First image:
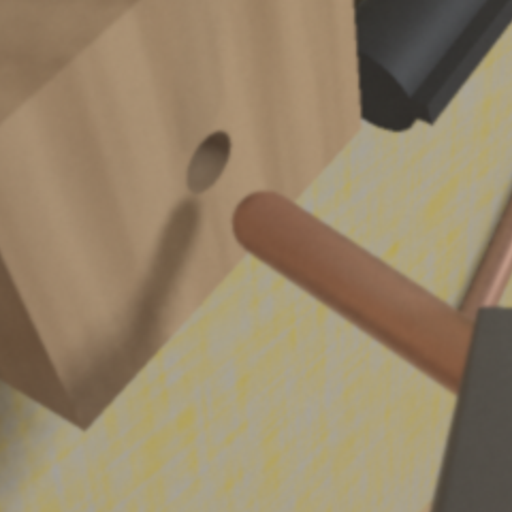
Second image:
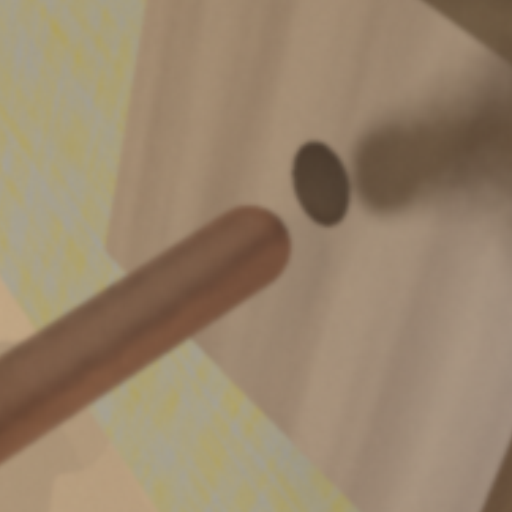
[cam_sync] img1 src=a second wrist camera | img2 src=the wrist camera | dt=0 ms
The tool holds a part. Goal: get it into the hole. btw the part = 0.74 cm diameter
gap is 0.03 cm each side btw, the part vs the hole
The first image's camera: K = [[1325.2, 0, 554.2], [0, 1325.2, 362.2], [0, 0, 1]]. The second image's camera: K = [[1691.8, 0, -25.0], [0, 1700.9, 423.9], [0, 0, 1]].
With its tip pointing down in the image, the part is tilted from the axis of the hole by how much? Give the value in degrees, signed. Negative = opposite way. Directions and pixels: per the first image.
-4

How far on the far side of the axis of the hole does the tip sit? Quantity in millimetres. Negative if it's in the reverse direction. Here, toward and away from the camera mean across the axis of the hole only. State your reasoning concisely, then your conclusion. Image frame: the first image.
The first image: tip at [243, 209], hole at [208, 162]
The second image: tip at [277, 228], hole at [320, 184]
Let g be the gap along the axis, d the offset away from the first image's camera, and s the offset downward in the first image
s ≈ 2.7 mm
In the first image it looks 5.6 mm out along the axis: 0.88 g + 0.48 d = 5.6
In the second image it looks 2.6 mm across the axis (down is positive): -0.96 d + 0.27 s = 2.6
Solving: g = 7.4 mm, d = -1.9 mm
Answer: -1.9

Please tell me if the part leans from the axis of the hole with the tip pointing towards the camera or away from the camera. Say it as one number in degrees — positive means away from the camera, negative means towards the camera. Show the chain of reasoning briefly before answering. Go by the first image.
If it were straight, the part would be seen about 64° from end-on
It's seen about 52° from end-on
Its rear end leans 64 - 52 = 12° towards the camera, so its tip points away from the camera
Answer: 12

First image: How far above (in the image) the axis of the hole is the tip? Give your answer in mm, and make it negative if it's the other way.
-2.7
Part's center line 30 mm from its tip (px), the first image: [443, 343]
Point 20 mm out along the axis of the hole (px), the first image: [355, 242]
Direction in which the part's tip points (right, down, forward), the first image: [-0.77, -0.50, 0.40]
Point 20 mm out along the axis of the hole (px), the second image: [138, 241]
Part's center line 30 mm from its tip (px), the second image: [15, 400]
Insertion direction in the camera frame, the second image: [0.86, -0.30, 0.42]
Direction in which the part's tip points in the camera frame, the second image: [0.77, -0.50, 0.40]
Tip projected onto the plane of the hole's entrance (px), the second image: [343, 207]
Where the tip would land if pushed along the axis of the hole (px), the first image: [189, 179]

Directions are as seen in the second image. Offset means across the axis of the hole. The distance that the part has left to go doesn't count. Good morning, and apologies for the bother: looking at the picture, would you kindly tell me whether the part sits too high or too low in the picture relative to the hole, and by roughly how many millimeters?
Too low, by 2.6 mm

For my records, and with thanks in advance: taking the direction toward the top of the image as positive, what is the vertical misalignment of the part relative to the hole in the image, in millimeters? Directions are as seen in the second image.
-2.6 mm
